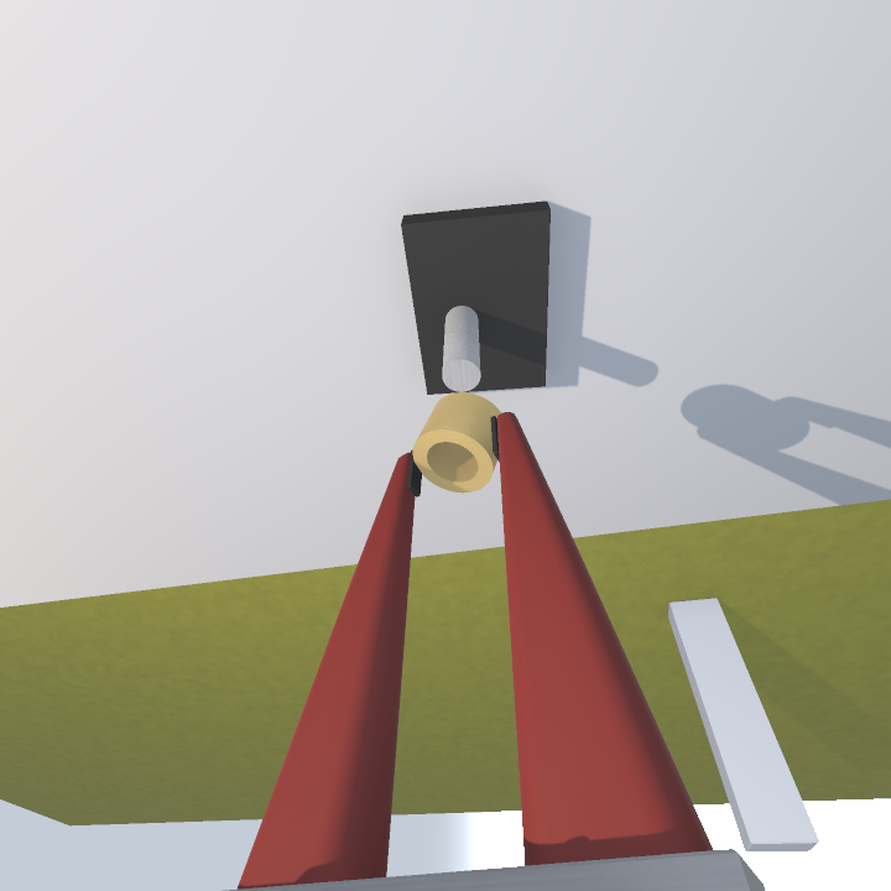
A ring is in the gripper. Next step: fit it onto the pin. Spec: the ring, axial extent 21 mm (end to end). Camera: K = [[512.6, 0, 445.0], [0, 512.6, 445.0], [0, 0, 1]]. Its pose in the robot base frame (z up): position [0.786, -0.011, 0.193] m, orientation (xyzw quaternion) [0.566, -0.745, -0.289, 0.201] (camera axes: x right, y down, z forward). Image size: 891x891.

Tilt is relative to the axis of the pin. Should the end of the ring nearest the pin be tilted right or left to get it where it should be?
left

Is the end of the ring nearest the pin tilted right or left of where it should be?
right

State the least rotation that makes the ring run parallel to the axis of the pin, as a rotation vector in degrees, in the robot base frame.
[15, -4, 0]

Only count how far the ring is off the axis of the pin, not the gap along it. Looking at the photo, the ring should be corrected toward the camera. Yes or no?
Yes

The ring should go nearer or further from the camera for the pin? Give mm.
Nearer, 4.4 mm.

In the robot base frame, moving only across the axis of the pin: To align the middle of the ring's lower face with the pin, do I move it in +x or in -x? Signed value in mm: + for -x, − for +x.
-4.9

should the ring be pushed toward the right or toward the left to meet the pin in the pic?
toward the left

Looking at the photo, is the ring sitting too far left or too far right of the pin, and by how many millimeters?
Too far right, 2.9 mm

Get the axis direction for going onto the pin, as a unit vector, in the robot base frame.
[0.00, 0.00, -1.00]

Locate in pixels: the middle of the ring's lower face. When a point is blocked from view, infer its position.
[469, 424]

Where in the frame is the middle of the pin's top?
[461, 376]

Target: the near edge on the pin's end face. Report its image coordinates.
[461, 359]

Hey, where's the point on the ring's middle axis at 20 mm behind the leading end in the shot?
[453, 460]

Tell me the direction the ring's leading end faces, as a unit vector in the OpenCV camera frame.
[0.30, -0.63, 0.71]

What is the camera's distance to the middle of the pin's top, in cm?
20.3 cm

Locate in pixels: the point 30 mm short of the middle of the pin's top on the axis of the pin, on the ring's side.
[461, 424]

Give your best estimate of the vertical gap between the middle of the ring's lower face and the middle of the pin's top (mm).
24.5 mm

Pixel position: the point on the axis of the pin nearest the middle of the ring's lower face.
[461, 414]

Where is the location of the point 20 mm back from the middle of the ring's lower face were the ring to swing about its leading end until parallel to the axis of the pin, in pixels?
[469, 461]

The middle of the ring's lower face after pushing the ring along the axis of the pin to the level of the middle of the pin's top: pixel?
[468, 385]
